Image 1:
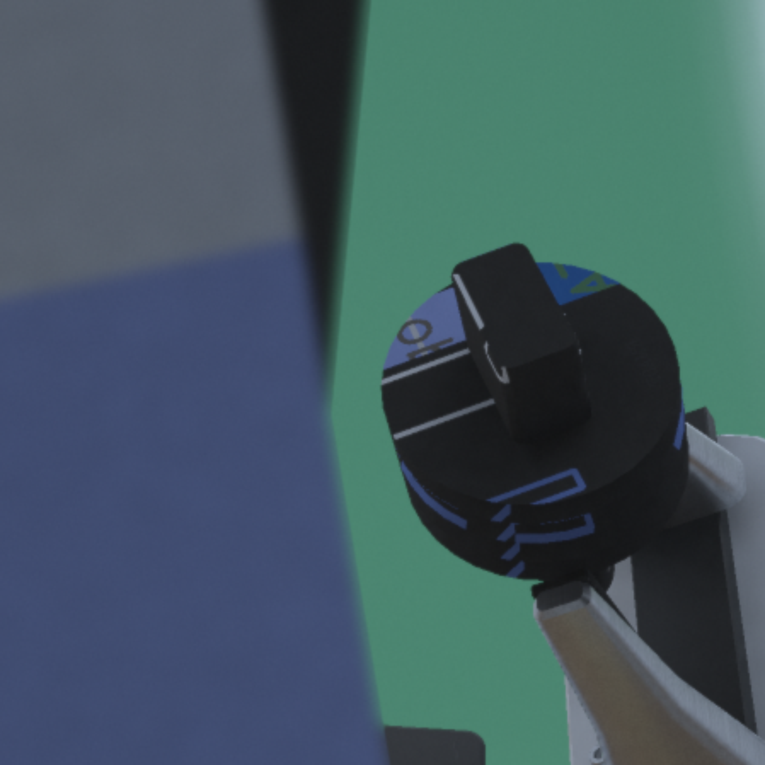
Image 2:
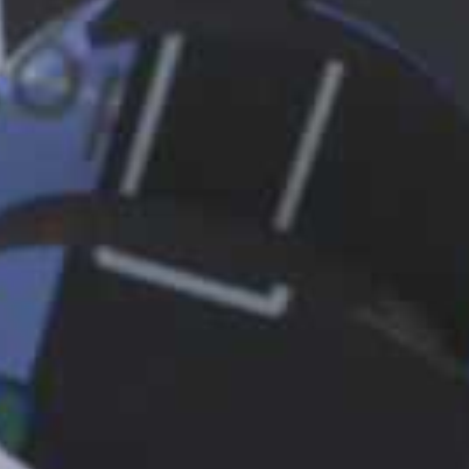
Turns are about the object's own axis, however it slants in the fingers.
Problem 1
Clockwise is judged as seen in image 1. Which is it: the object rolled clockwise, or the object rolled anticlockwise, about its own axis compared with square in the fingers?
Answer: anticlockwise
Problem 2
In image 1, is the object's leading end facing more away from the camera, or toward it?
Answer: toward
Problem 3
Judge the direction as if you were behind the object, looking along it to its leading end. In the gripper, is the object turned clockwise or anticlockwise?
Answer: clockwise
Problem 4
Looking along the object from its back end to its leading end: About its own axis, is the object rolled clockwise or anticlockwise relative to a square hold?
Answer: clockwise
